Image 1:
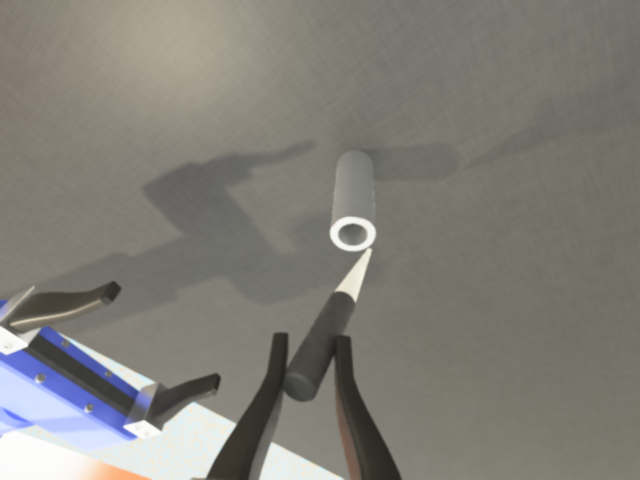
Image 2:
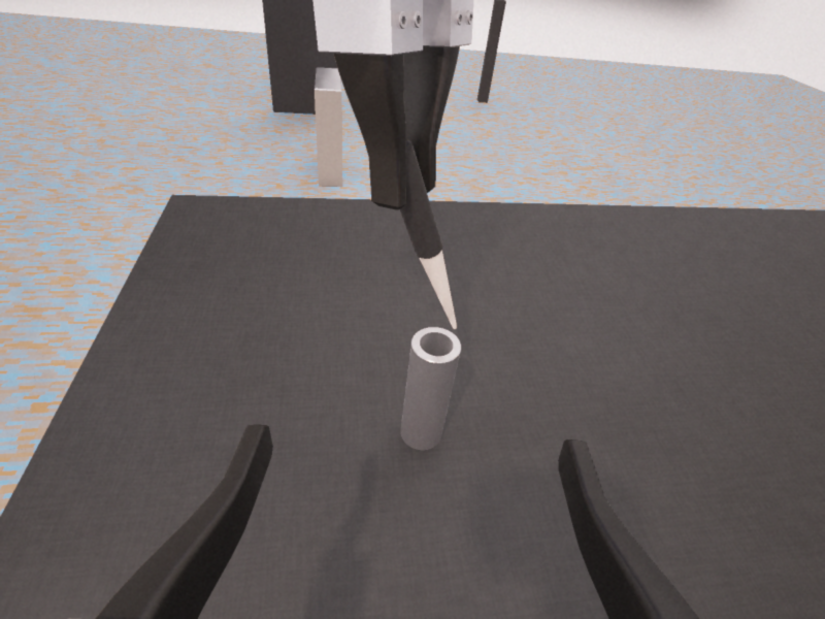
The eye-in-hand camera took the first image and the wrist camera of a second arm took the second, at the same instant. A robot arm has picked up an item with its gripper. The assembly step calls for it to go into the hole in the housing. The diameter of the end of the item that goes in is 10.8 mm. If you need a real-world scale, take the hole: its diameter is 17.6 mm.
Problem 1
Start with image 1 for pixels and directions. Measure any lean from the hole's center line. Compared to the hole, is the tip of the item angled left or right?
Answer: Right.
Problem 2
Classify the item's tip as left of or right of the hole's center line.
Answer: right
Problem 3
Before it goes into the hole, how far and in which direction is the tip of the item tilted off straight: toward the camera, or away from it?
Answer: 16.9° away from the camera
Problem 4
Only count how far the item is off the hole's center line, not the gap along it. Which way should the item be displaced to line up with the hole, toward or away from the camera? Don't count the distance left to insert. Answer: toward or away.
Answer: toward
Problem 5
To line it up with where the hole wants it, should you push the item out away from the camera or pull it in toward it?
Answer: Pull in
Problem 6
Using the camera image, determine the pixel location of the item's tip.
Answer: (369, 249)
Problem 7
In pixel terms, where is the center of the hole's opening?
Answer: (352, 235)
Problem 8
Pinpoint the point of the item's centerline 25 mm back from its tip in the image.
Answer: (358, 271)
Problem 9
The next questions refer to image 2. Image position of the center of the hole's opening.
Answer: (436, 343)
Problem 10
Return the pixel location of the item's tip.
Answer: (454, 327)
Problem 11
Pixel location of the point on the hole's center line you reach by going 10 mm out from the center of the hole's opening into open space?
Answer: (438, 329)
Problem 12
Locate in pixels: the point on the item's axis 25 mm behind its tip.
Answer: (443, 294)
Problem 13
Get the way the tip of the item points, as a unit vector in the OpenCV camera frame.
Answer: [0.26, 0.66, 0.70]
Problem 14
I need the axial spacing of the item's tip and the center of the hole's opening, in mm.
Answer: 6.6
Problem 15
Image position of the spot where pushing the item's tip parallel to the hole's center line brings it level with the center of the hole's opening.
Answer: (453, 336)
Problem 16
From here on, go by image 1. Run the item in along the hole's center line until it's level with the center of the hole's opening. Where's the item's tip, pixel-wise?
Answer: (369, 242)
